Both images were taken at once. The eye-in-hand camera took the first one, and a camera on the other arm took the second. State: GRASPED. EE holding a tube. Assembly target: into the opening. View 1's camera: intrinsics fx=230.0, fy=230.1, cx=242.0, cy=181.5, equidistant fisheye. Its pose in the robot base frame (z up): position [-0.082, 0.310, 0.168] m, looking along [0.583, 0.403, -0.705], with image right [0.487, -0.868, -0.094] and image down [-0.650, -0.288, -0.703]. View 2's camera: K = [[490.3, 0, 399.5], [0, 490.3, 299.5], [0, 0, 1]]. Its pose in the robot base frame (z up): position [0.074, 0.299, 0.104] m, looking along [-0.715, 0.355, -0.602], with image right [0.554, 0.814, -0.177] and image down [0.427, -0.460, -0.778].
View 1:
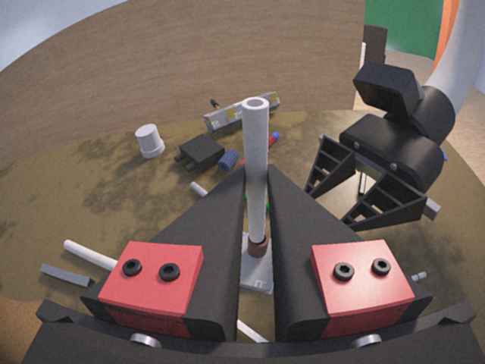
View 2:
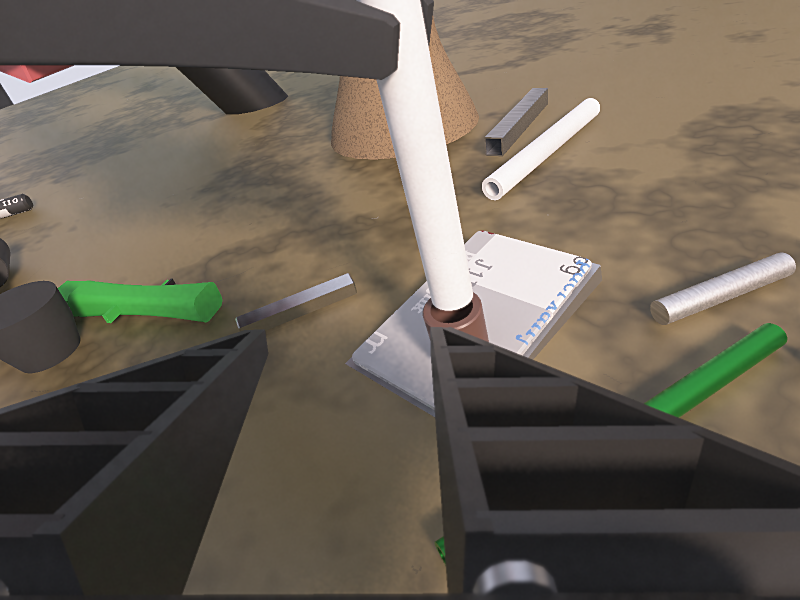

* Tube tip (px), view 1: [256, 236]
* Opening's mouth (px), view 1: [258, 238]
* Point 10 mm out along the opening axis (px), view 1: [259, 230]
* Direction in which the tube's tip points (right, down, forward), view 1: [0.05, 0.68, 0.73]
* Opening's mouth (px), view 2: [451, 307]
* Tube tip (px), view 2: [452, 296]
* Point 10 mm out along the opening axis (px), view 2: [444, 278]
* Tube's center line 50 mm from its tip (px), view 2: [409, 100]
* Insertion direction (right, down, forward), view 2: [0.25, 0.72, 0.65]
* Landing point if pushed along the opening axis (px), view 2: [453, 303]
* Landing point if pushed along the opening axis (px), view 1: [256, 237]

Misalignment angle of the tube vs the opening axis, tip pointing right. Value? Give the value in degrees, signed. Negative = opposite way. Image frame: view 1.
3

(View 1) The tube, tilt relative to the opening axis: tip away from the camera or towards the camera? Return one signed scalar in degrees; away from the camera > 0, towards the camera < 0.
1
